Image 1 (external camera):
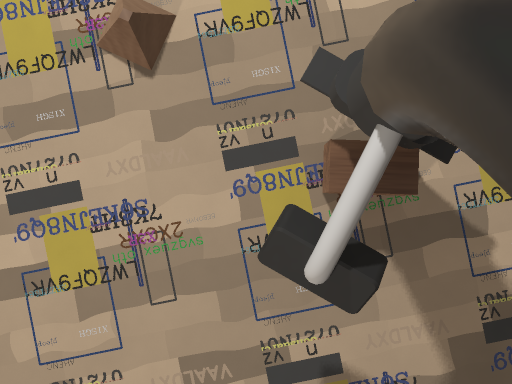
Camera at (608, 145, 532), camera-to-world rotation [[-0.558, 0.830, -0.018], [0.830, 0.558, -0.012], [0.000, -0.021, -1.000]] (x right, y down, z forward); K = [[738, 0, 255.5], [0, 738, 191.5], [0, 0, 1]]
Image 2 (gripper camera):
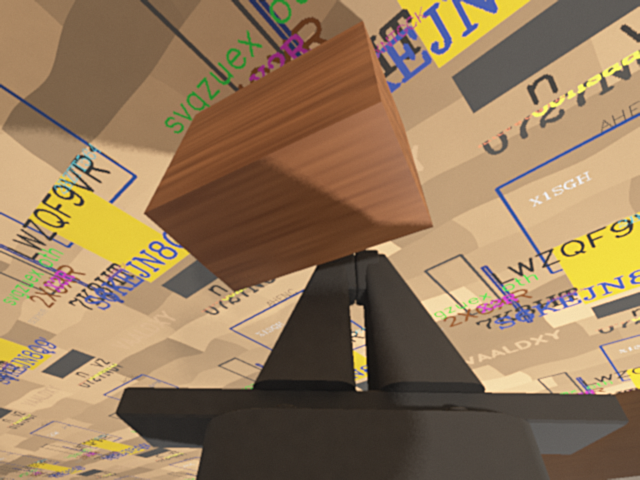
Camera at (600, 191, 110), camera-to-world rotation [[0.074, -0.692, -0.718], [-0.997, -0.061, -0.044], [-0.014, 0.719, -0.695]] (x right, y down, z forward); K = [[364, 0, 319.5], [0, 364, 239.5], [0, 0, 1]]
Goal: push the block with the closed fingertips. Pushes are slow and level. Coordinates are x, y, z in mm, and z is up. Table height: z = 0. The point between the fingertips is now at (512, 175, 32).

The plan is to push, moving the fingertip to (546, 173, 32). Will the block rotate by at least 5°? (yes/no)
yes

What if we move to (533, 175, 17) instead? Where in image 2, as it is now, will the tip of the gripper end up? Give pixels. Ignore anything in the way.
(360, 179)

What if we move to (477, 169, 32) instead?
(355, 318)

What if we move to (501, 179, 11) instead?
(336, 235)

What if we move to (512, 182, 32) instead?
(333, 257)
